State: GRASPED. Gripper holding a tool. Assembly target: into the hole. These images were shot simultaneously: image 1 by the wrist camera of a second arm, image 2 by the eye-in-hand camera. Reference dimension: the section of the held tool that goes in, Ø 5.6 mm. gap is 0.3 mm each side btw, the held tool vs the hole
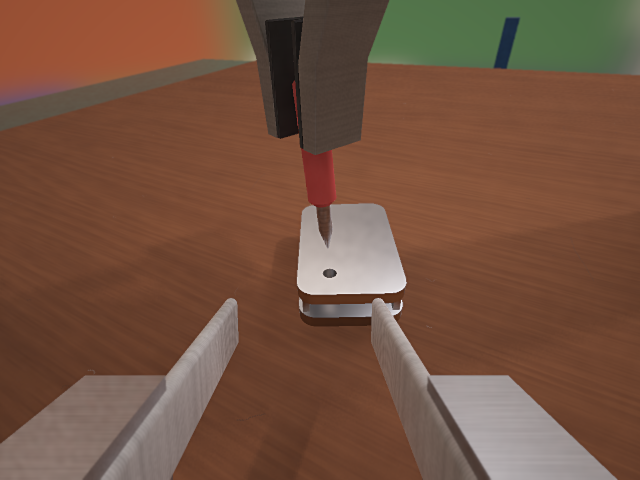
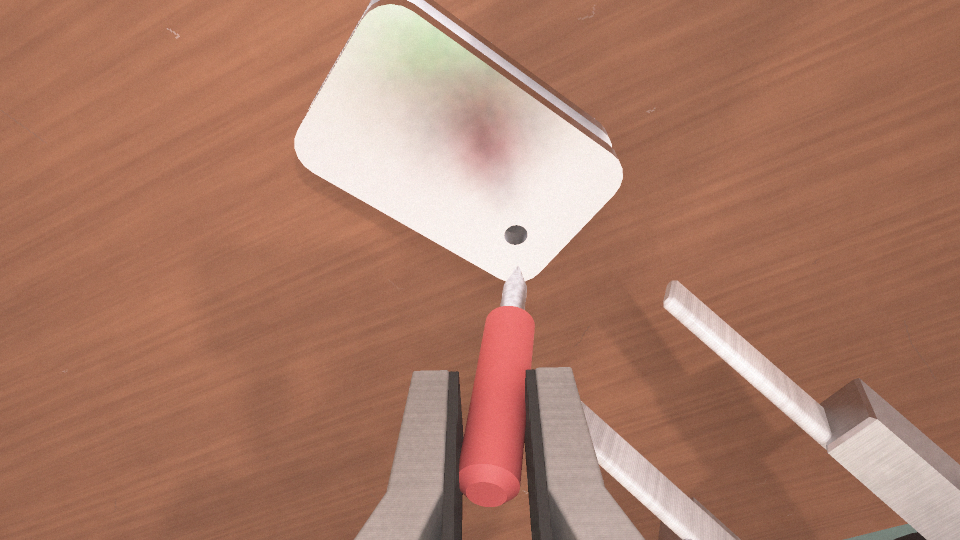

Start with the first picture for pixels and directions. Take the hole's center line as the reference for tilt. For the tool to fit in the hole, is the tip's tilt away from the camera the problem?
No

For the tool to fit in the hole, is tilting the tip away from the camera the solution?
Yes

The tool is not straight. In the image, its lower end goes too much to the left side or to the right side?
right

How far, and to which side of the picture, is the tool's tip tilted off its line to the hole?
5° to the right
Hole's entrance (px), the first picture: (329, 273)
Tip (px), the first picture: (327, 247)
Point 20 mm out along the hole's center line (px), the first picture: (329, 235)
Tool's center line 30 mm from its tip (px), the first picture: (319, 177)
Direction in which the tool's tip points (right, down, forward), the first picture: [0.12, 0.86, 0.49]
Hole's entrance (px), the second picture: (515, 235)
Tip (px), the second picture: (518, 267)
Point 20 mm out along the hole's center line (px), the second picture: (521, 281)
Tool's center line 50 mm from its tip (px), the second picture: (495, 427)
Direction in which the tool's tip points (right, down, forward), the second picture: [0.13, -0.59, 0.80]
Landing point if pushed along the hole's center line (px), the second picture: (514, 236)
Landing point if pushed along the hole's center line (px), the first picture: (328, 273)
